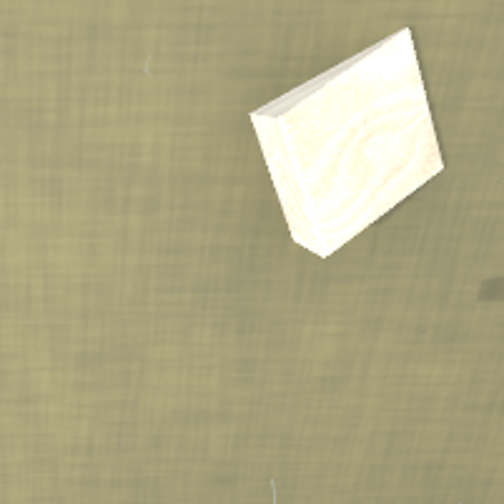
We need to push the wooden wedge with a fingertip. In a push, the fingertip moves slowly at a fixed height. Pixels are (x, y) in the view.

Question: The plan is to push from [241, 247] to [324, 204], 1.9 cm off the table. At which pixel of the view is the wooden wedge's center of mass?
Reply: [336, 154]

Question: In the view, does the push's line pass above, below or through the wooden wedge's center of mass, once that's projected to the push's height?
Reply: Below it

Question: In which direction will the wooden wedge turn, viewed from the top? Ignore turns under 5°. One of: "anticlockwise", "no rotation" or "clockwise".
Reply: anticlockwise
